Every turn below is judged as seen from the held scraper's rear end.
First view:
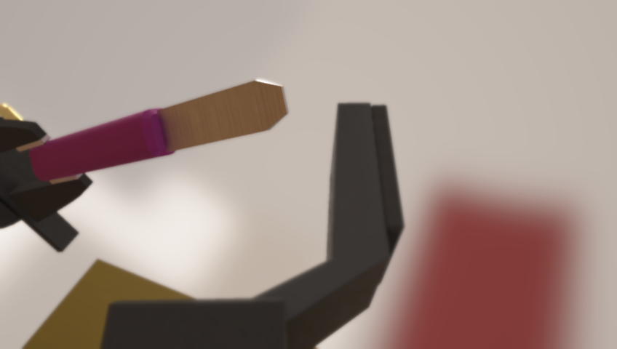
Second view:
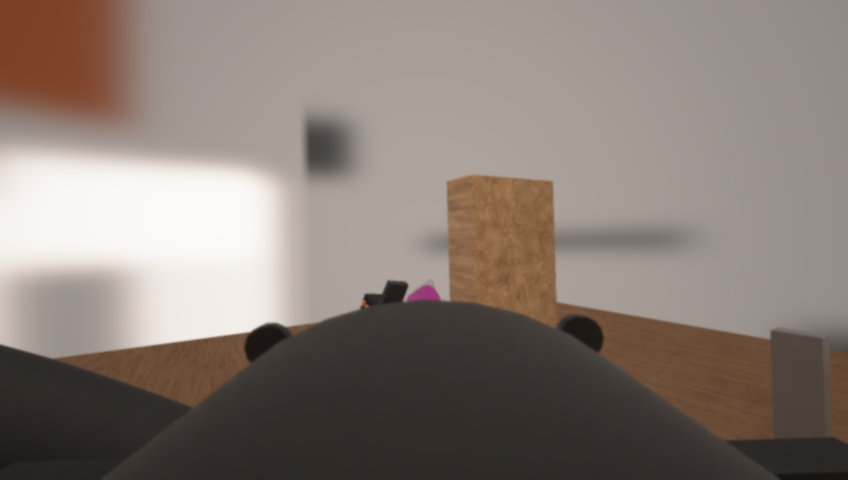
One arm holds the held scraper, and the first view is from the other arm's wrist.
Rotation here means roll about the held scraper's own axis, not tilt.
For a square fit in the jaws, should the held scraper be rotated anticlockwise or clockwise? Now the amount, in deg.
clockwise, 32 degrees
